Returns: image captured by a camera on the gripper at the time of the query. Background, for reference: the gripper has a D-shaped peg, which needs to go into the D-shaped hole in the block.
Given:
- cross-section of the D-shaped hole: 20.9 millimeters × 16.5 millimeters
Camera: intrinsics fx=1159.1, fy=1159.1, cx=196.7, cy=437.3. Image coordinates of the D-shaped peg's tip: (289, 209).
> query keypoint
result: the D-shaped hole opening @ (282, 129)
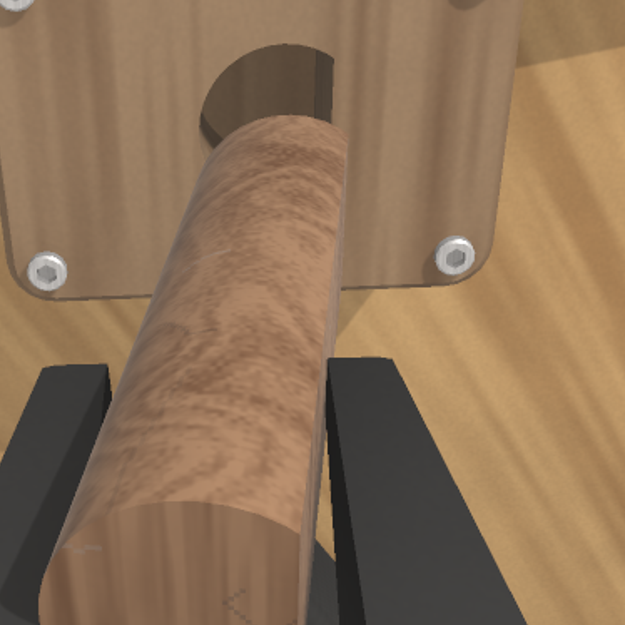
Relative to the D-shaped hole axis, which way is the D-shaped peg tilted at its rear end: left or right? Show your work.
Tip at (289, 209)
50 mm back along its center line: (230, 494)
If it were straight, that would be at (353, 499)
The difference has a component of 118.1 px left
At about 14.11 px/mm, that's 118.1 / 14.11 = 8.4 mm
Its rear end leans asin(8.4 / 50) = 10° that way, so its tip points right
=> left
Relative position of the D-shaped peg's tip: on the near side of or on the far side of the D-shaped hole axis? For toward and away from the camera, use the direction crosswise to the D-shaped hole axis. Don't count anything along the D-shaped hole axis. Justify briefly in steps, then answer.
Tip at (289, 209), D-shaped hole at (282, 129)
Gap along the axis ≈ 24.9 mm
Pushed straight in, it lands at (271, 127)
Its miss has a component of 4.9 px to the near side
Scale that way ≈ 7.78 px/mm
Offset = 4.9 / 7.78 = 0.6 mm
=> near side
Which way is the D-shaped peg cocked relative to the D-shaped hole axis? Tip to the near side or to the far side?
far side
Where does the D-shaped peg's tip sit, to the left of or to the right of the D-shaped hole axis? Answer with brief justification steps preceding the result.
Tip at (289, 209), D-shaped hole at (282, 129)
Gap along the axis ≈ 24.9 mm
Pushed straight in, it lands at (271, 127)
Its miss has a component of 10.9 px left
Scale that way ≈ 8.14 px/mm
Offset = 10.9 / 8.14 = 1.3 mm
=> left
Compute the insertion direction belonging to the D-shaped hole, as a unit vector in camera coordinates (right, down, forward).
[-0.03, -0.57, 0.82]
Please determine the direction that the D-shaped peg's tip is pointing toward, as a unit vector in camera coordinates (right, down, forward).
[0.15, -0.56, 0.81]
